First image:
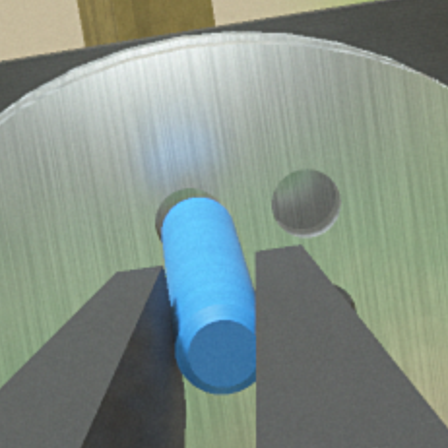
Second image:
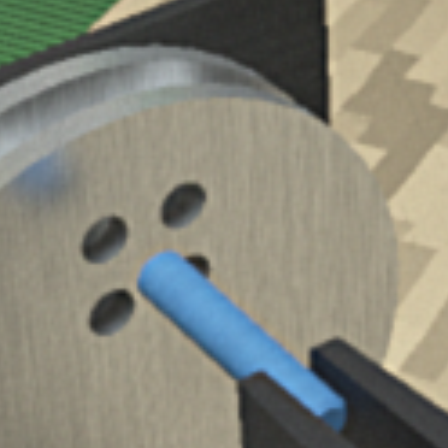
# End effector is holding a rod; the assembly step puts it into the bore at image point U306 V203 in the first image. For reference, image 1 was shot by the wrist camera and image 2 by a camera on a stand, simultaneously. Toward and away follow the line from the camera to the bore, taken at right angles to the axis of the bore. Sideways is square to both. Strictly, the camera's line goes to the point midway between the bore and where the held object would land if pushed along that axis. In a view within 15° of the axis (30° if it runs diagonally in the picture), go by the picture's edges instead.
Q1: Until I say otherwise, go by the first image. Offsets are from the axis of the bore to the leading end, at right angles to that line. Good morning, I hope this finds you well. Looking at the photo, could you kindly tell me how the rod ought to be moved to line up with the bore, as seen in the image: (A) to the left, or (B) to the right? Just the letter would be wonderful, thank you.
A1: B

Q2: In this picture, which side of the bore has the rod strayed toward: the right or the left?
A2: It has strayed toward the left.

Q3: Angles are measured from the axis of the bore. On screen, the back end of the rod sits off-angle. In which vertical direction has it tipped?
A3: Down

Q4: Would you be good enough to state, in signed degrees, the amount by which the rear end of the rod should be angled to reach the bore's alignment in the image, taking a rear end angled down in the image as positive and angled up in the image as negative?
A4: -3°
